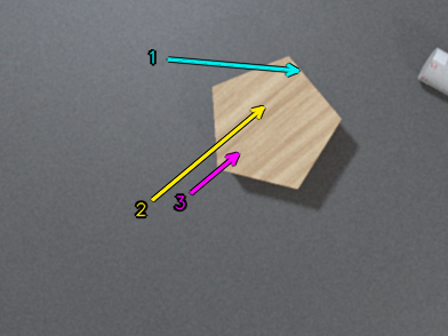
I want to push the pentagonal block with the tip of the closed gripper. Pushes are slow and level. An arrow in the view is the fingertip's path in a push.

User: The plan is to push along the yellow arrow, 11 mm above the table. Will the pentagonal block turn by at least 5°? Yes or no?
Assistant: Yes
